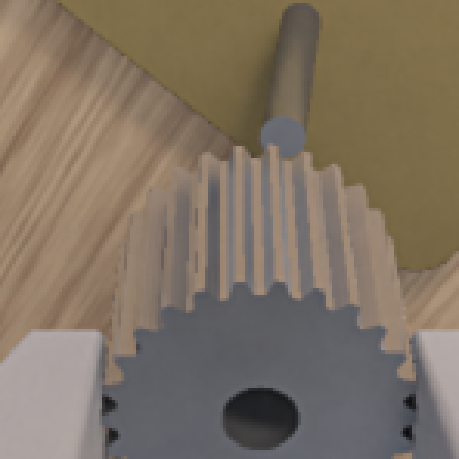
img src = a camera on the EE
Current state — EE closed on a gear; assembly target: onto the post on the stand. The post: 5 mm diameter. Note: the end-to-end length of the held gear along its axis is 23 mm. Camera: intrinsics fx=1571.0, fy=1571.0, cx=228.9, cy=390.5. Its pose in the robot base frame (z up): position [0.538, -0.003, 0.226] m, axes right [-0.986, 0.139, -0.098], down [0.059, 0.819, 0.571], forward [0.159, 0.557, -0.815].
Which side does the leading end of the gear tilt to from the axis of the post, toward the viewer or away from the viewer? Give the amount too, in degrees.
1° away

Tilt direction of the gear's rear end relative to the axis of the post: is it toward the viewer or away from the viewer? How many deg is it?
1° toward

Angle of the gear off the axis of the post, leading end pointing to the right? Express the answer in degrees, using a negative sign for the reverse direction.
-5

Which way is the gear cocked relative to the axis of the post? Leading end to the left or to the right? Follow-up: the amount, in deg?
5° left

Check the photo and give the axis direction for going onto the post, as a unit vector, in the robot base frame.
[0.00, 0.00, -1.00]

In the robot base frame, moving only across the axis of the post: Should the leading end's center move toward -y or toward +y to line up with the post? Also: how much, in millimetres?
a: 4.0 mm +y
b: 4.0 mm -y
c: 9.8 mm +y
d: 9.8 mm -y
a

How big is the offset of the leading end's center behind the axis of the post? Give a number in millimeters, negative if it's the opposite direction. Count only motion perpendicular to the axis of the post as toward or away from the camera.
-4.1

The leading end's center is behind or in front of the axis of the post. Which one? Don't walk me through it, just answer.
In front

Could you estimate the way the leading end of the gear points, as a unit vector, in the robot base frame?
[0.10, 0.00, -1.00]

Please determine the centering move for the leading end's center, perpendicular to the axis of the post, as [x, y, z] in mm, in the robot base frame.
[0.6, 4.0, 0.0]

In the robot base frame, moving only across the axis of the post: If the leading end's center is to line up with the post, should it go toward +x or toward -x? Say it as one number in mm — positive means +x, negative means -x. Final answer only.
0.6

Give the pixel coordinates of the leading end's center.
(256, 270)

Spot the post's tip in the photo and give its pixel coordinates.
(282, 137)

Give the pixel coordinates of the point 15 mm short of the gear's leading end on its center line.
(258, 362)

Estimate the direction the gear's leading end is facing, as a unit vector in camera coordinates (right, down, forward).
[0.00, -0.56, 0.83]

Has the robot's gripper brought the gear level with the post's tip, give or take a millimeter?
No

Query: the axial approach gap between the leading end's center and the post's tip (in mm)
35.5

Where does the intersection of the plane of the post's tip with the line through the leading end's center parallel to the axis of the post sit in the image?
(283, 103)
